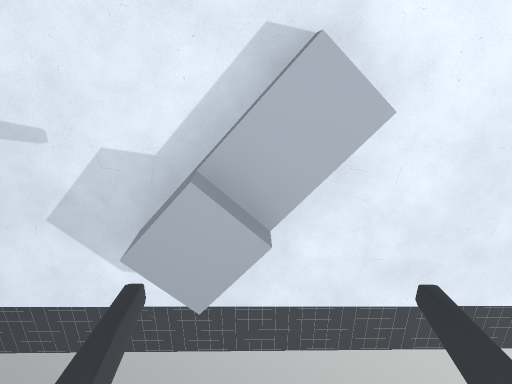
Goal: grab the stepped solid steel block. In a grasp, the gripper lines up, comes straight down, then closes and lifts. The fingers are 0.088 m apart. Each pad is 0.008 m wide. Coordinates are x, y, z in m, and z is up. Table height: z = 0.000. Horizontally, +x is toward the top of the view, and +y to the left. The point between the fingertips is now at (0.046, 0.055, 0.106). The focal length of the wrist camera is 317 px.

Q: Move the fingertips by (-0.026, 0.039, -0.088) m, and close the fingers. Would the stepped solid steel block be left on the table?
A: Yes.

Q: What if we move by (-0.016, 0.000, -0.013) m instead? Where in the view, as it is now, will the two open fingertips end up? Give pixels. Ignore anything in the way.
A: (161, 304) and (392, 304)

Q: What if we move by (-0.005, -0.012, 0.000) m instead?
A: (184, 304) and (449, 305)

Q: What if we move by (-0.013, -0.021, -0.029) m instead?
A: (221, 270) and (427, 270)

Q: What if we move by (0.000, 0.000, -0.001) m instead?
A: (146, 289) and (415, 290)

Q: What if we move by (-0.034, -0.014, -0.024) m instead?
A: (205, 317) and (407, 317)

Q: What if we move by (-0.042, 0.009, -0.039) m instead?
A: (162, 307) and (342, 307)

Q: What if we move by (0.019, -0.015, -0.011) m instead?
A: (193, 224) and (456, 226)
